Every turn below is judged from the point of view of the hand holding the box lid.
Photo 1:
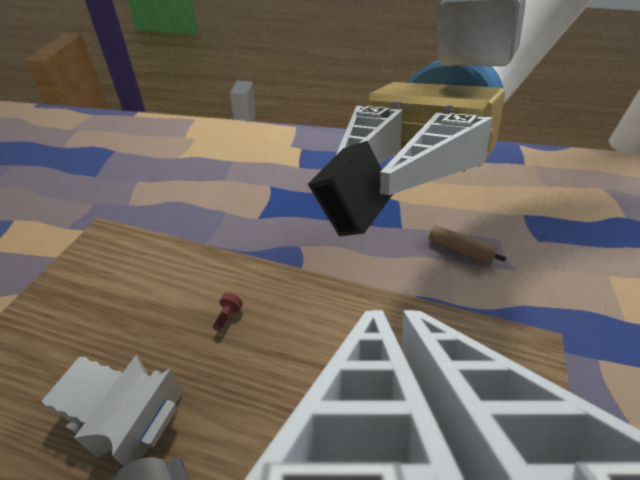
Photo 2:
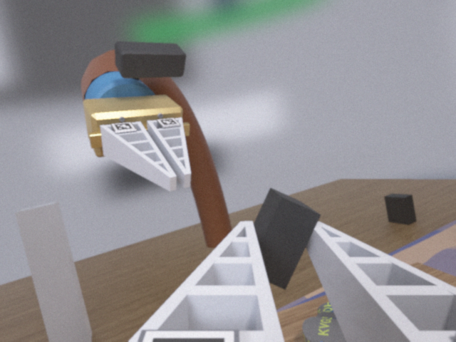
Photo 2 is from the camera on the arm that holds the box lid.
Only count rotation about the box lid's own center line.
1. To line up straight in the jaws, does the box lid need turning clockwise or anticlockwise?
anticlockwise
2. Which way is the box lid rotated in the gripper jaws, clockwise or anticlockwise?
clockwise
